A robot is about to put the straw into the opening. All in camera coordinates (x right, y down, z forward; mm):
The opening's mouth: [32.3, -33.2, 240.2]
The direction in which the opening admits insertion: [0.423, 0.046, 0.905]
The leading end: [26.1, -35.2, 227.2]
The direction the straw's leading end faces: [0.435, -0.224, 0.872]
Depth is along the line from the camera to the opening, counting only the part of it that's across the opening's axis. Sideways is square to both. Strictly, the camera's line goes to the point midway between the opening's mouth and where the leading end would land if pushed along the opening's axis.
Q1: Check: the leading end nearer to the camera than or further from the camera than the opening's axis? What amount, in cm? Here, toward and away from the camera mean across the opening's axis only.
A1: 0.09 cm further

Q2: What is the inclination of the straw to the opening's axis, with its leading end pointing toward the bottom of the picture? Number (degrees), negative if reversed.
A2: -14

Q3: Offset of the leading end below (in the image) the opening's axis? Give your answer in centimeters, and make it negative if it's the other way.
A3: -0.11
